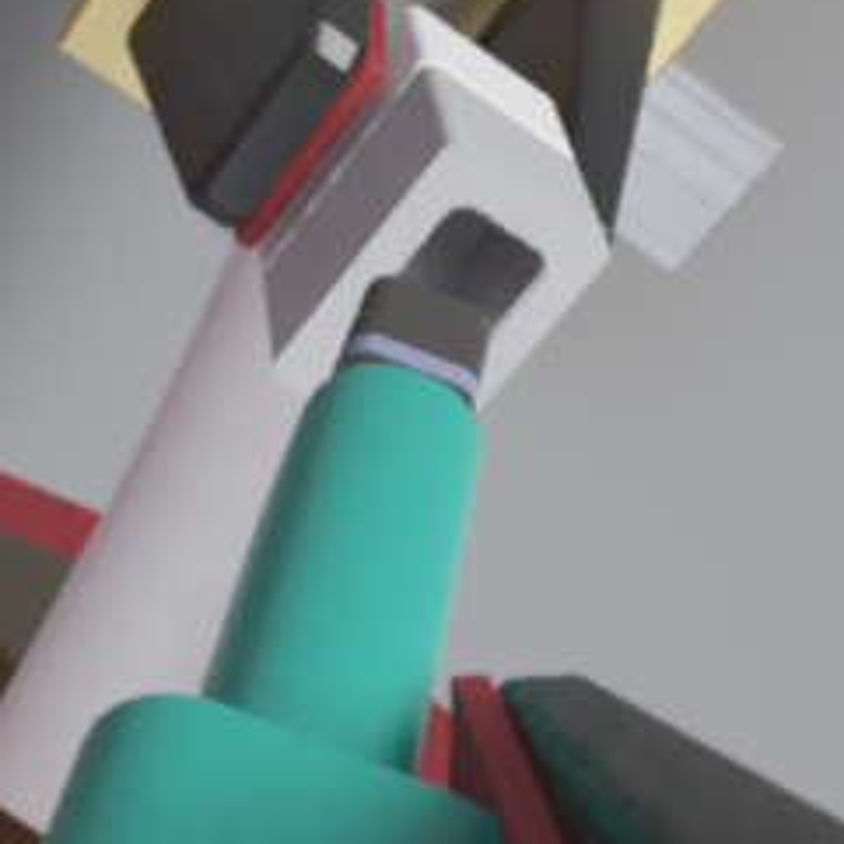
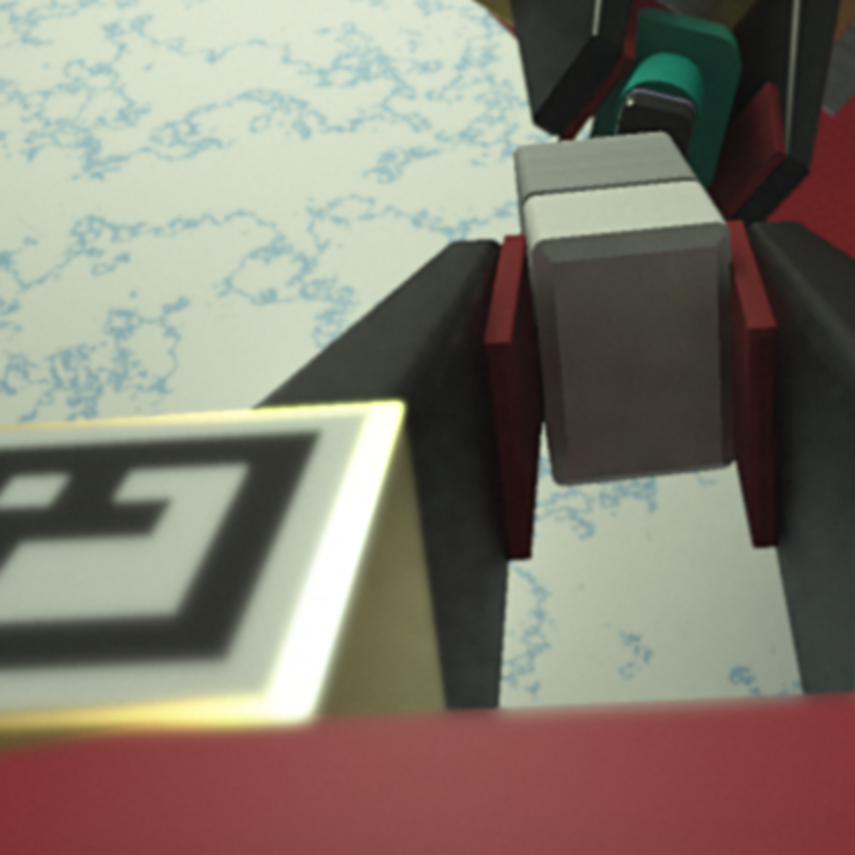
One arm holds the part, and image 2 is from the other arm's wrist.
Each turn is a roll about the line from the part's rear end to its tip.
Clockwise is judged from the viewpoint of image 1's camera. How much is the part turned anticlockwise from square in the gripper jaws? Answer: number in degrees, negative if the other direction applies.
-20.0
